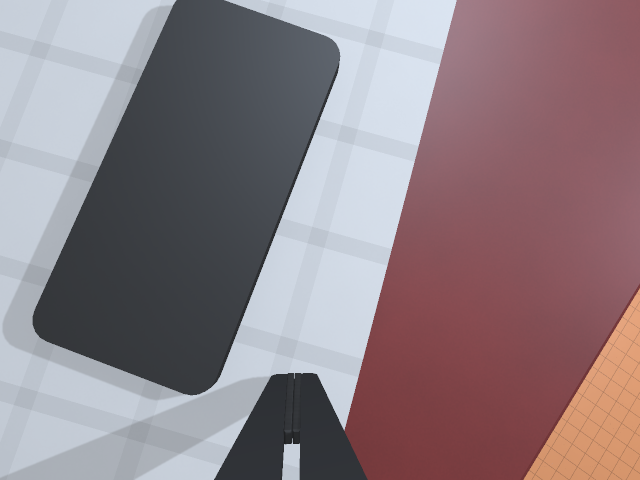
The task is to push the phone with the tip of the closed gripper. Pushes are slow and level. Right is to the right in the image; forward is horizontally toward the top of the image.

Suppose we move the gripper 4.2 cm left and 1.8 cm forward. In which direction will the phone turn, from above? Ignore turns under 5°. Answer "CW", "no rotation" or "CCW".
CW
